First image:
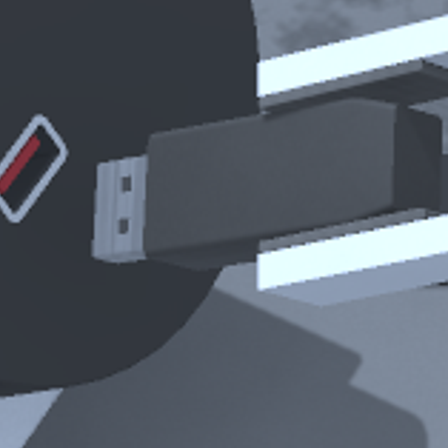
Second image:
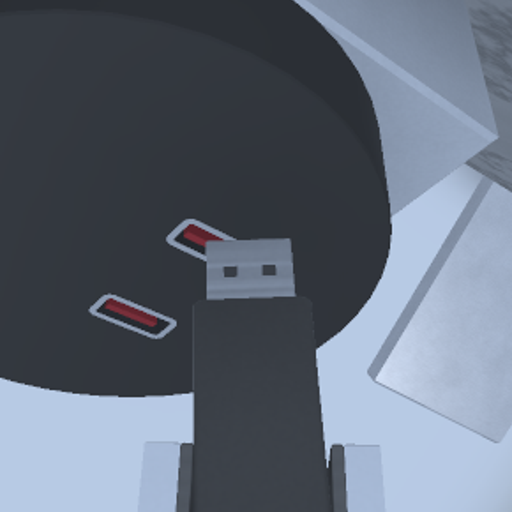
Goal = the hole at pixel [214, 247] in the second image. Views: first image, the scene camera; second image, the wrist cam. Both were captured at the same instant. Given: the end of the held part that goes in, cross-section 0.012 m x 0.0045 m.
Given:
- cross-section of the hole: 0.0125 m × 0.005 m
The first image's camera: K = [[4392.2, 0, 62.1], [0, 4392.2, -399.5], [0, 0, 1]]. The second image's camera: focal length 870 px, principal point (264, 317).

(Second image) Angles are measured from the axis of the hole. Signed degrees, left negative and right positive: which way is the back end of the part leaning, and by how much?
+2°
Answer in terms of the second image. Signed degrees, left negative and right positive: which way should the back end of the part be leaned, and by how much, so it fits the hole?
-2°
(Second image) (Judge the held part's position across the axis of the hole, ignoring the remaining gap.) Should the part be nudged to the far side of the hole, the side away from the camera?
Yes
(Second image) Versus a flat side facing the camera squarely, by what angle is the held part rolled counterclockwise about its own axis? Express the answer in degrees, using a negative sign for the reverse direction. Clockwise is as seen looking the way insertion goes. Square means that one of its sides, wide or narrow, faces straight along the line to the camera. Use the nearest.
-1
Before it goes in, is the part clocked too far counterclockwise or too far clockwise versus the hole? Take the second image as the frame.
counterclockwise
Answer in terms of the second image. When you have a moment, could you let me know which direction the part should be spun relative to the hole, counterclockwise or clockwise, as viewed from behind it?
Clockwise
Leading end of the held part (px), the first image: (106, 213)
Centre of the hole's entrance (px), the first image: (27, 168)
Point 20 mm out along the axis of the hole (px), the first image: (139, 145)
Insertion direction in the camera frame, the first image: [-0.70, 0.23, 0.68]
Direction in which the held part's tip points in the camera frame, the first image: [-0.68, 0.21, 0.71]
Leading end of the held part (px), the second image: (248, 248)
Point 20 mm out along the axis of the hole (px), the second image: (212, 356)
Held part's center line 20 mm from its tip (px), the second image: (254, 368)
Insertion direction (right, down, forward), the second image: [-0.02, -0.82, 0.57]
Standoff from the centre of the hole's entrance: 6.7 mm
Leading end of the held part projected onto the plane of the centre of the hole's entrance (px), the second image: (247, 213)
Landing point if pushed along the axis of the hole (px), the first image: (69, 220)
